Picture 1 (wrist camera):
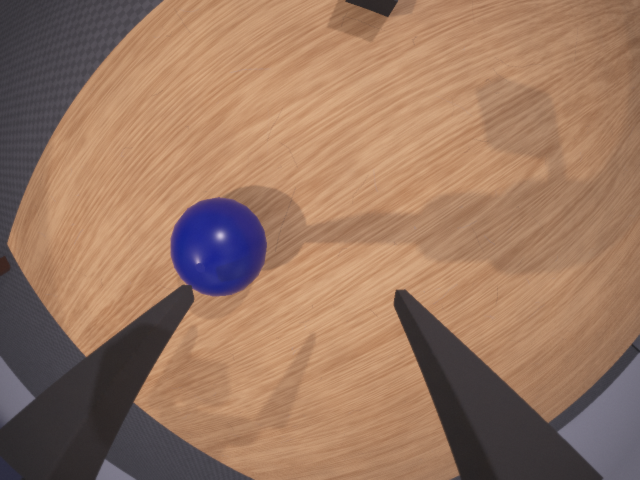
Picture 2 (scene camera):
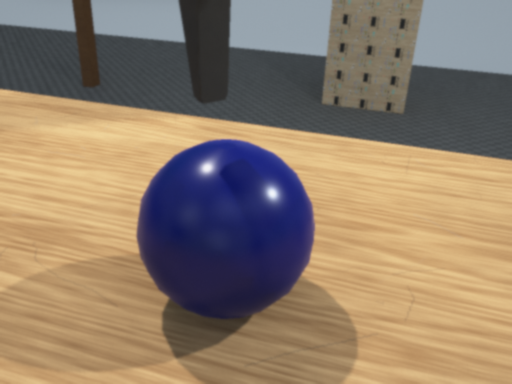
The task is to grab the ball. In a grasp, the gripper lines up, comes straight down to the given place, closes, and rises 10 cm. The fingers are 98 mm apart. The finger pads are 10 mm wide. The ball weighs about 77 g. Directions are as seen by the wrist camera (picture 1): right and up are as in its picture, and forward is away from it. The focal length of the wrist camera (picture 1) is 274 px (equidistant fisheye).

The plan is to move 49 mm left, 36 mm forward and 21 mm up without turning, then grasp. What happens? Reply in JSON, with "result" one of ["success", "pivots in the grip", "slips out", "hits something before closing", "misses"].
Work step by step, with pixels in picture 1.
Open fingertips: (152, 247) and (296, 250)
Their height above the table: 37 mm
Way in: clear.
The fingers overlap it by 26 mm from their tips.
Width at the pads: 61 mm
Once gripped, the pads press on it about 10° from head-on.
Weight: about 77 g
Center of mass: (218, 246), 1 mm horizontally from the middle of where it's gripped
The pads can hold that.
Answer: {"result": "success"}

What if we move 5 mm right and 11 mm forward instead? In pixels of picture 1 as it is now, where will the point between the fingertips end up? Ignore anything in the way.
(303, 292)

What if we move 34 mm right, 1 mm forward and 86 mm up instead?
(361, 120)
